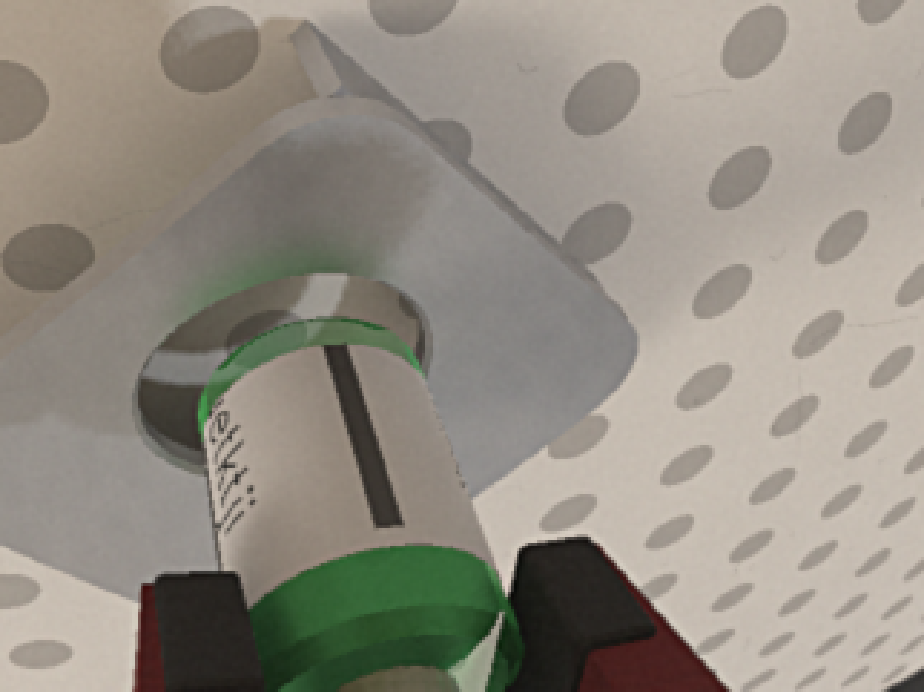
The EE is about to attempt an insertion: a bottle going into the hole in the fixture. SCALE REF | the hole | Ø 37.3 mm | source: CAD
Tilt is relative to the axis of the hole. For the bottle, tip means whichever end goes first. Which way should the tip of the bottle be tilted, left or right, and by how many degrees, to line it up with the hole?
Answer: Left, 3 degrees
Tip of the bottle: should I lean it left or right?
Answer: Left.
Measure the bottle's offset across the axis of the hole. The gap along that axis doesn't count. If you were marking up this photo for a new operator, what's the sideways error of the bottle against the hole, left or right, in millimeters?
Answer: Right, 2 mm
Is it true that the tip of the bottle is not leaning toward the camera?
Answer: Yes
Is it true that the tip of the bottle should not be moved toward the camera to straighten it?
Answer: No
